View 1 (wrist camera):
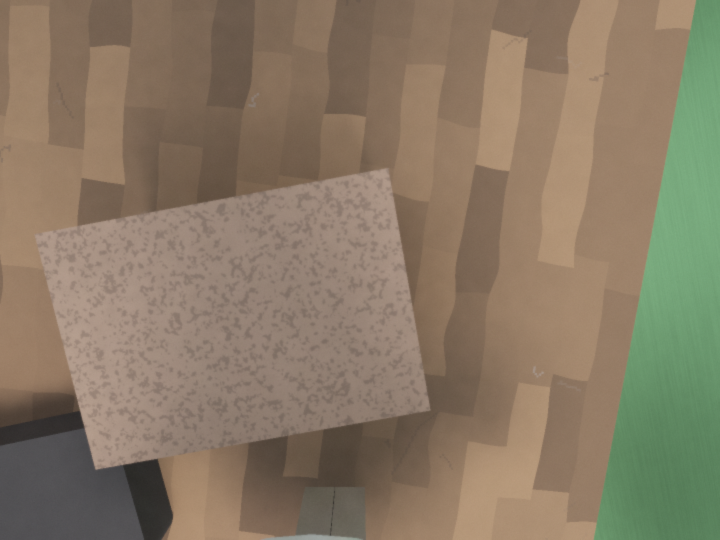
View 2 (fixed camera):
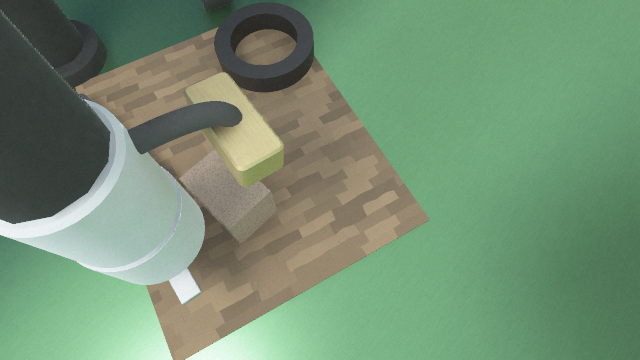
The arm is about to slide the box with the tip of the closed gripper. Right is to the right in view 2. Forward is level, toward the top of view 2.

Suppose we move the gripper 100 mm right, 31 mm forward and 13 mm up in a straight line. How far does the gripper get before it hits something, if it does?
About 33 mm
